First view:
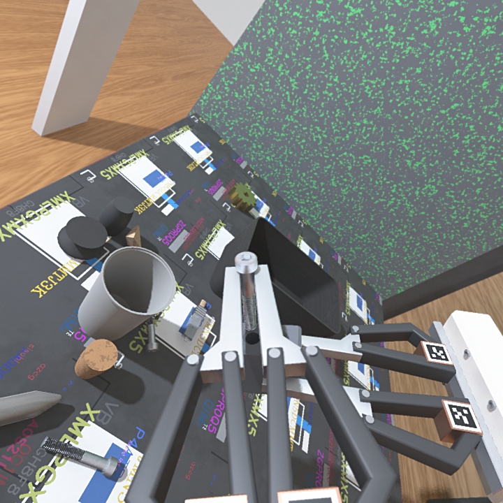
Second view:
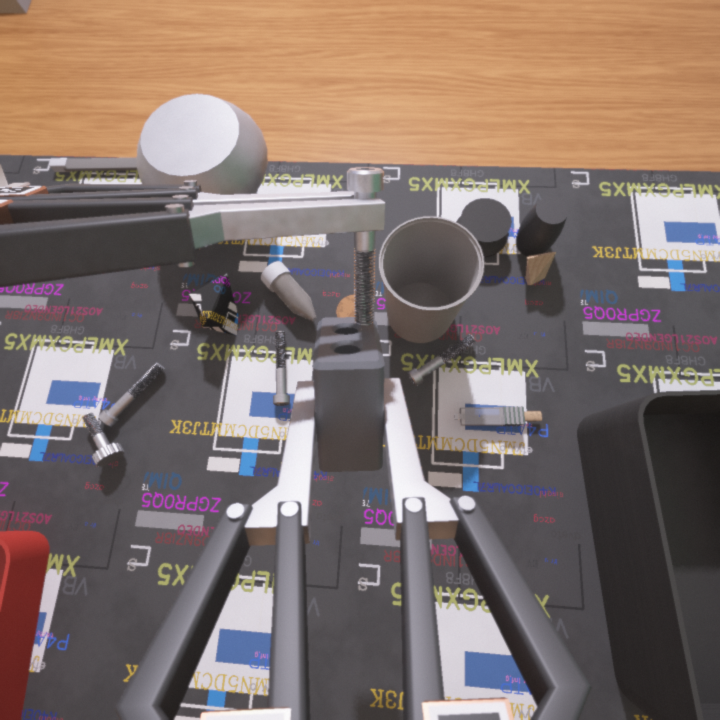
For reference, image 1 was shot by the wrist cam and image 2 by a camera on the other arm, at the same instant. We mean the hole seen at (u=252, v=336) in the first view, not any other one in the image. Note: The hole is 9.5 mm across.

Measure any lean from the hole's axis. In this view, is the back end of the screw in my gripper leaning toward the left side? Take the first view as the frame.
No

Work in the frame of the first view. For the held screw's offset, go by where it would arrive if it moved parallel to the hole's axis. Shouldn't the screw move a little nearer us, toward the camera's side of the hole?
Yes
